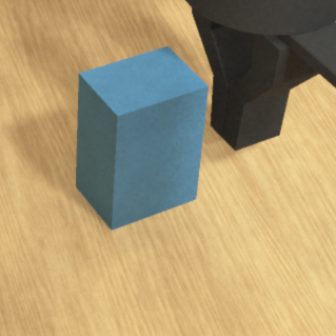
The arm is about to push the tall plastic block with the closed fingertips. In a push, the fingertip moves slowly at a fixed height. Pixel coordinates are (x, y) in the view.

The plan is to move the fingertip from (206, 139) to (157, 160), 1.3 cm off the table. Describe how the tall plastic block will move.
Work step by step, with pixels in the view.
In the view, it goes mostly left.
The center of mass is at (139, 138). Projected to the push's height, it's at (137, 170).
The push's line passes through the center of mass.
Pushing left, through the center of mass, slides it with almost no turn.
Answer: It slides along with almost no turn.
